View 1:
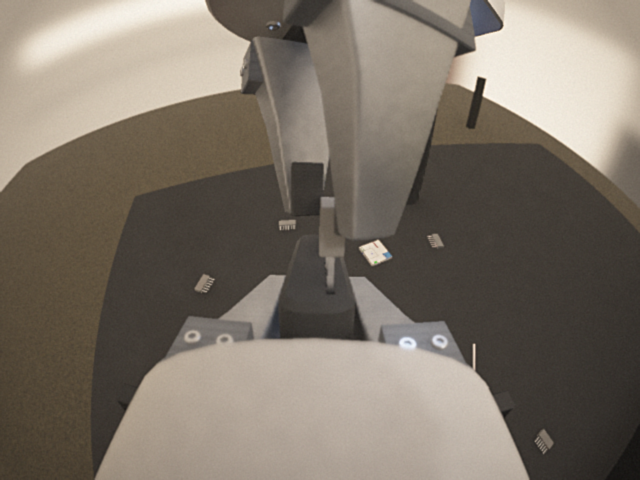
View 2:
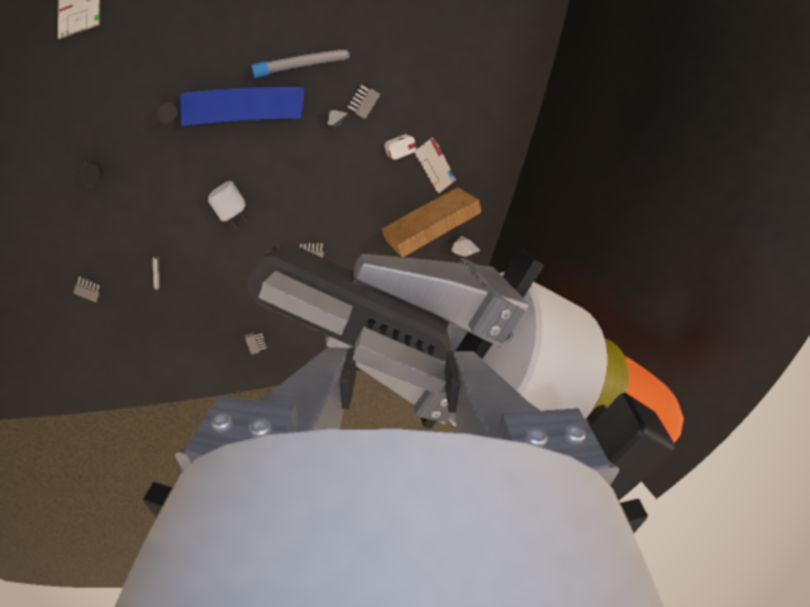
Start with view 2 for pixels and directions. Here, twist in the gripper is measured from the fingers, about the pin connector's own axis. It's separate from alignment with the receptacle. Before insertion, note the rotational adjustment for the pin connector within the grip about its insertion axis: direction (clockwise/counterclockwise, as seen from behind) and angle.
Counterclockwise, 25°
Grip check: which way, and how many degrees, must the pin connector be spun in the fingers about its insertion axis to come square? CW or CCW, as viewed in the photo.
CCW 25°
